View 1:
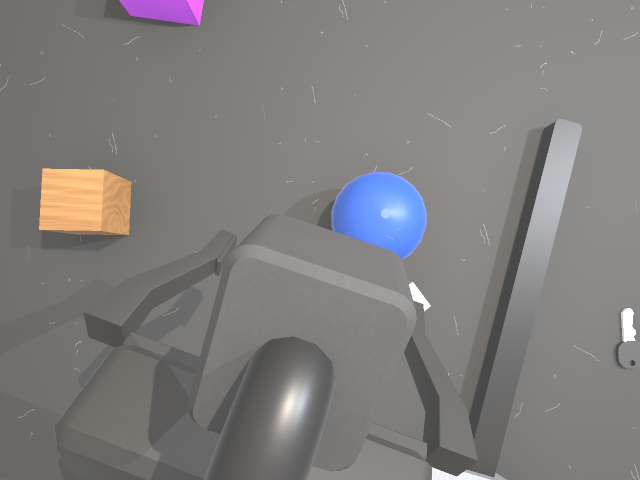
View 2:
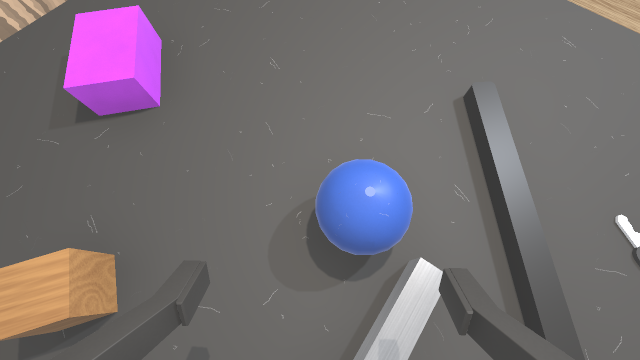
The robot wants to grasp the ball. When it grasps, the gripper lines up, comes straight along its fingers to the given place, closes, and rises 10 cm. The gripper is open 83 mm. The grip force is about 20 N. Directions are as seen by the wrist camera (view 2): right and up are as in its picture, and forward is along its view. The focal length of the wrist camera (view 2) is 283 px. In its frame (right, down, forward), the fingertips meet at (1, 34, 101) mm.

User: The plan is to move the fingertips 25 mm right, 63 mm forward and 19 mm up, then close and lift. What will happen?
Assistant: It's held firmly, and lifts cleanly.
